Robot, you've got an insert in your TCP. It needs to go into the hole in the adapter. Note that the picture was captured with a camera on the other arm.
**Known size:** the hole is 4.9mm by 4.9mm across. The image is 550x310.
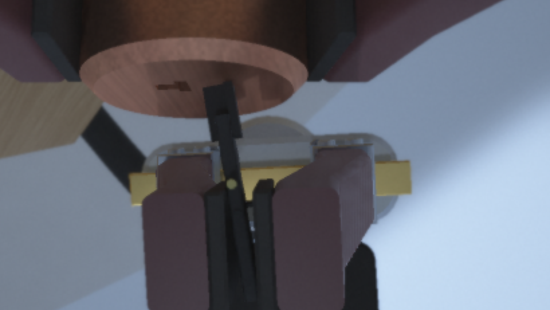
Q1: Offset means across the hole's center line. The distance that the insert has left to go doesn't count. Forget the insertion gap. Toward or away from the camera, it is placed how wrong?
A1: Too much toward the camera

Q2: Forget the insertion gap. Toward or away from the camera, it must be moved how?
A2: Away from the camera

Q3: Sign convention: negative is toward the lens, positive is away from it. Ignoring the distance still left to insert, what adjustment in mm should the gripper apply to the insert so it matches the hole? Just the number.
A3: 2.6

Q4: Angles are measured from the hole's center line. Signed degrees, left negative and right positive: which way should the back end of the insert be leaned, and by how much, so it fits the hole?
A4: -9.6°

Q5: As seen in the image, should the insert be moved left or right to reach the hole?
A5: Left

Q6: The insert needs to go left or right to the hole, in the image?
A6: Left

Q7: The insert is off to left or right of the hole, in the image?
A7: Right

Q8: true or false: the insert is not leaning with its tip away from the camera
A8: true

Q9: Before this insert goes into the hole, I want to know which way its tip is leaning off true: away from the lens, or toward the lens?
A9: Toward the lens

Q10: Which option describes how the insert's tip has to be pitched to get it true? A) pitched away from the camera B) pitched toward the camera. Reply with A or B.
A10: A
